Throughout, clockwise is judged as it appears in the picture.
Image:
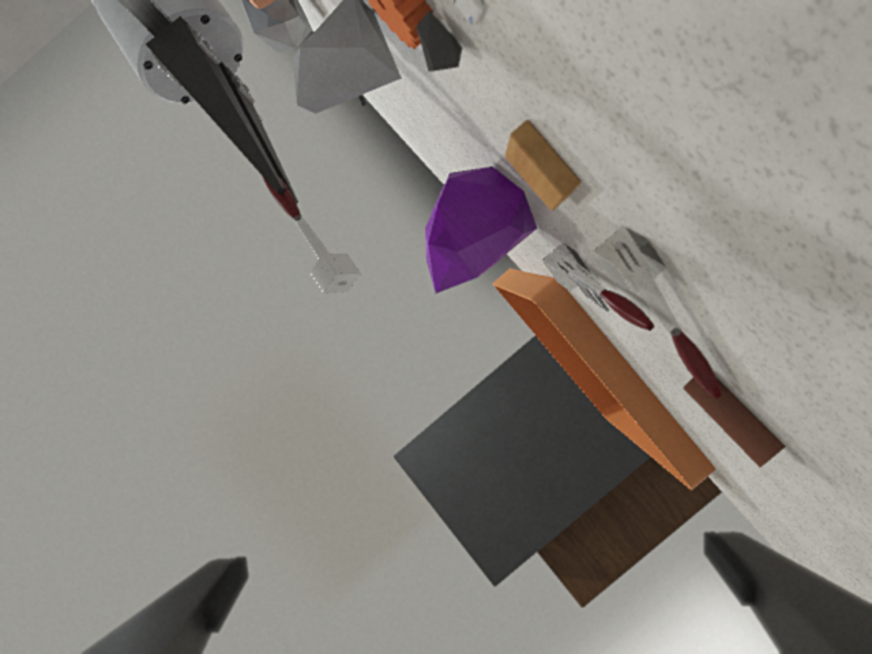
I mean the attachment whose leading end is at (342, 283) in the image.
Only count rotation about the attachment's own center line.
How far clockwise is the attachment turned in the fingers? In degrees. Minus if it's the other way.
-31
